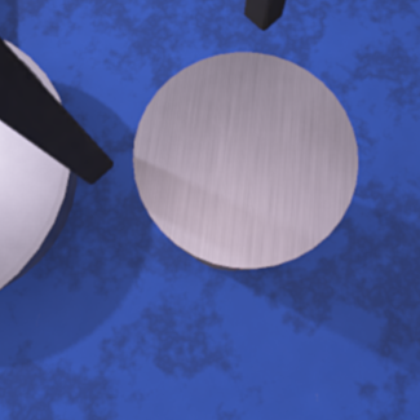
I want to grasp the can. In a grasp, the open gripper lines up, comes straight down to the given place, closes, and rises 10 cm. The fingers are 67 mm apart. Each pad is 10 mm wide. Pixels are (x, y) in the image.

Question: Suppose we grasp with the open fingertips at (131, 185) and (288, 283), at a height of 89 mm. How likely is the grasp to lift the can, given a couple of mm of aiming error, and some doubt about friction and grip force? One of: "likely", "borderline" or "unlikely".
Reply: borderline
